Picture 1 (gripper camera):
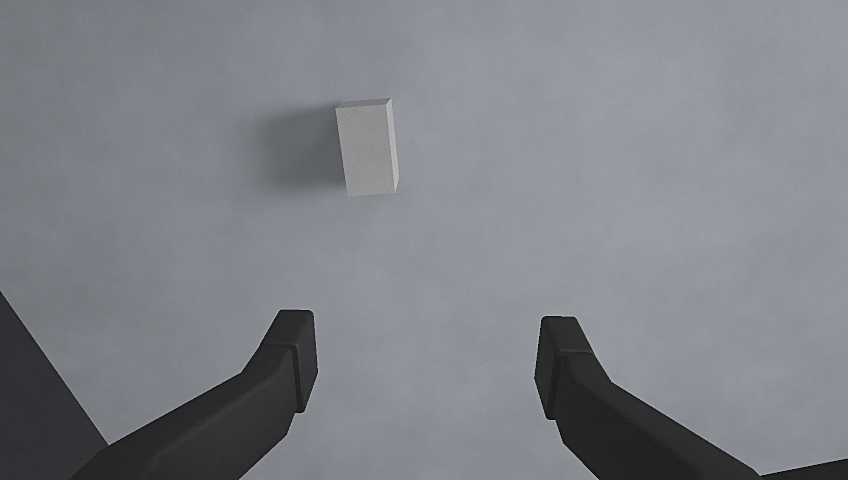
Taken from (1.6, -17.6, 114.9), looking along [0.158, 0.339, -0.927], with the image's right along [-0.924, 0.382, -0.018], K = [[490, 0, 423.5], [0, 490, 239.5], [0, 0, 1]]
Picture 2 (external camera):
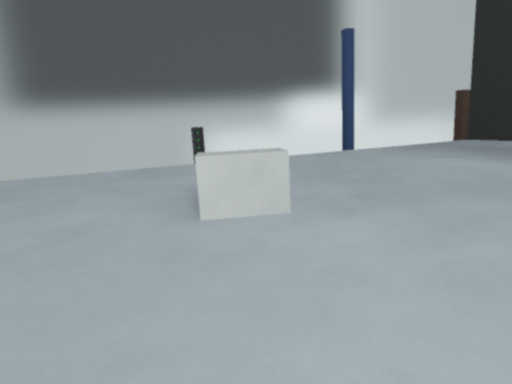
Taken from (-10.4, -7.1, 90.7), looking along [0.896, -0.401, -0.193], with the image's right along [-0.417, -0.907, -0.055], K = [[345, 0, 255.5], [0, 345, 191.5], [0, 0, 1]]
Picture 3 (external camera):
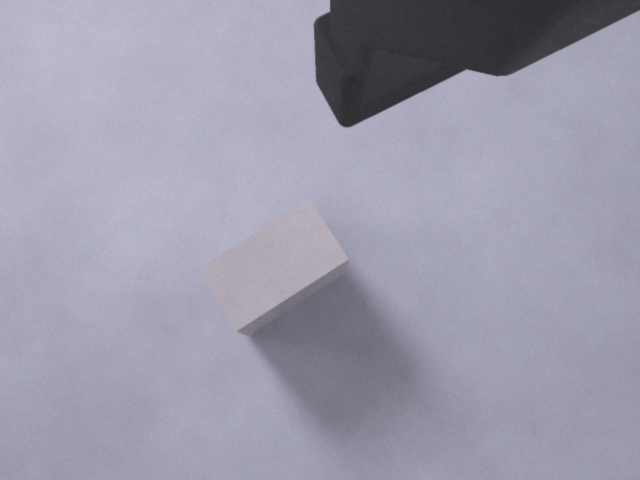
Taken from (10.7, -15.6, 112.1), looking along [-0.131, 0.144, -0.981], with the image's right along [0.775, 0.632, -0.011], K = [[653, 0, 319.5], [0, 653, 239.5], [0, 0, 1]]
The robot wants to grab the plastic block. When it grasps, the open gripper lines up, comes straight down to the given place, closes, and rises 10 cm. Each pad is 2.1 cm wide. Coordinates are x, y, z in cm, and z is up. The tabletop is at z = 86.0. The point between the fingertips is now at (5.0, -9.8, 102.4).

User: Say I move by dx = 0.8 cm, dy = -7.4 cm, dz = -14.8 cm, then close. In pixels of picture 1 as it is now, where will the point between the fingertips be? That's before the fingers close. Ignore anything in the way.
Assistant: (363, 82)

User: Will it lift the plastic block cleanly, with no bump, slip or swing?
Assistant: No

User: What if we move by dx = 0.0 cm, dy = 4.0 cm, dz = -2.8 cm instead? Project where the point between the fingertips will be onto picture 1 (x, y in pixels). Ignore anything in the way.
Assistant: (467, 386)

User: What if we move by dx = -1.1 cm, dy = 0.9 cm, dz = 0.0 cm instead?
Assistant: (472, 357)

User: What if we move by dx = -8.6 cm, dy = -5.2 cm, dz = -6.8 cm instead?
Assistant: (591, 55)

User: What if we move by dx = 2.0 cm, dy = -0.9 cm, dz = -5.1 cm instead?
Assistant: (373, 270)
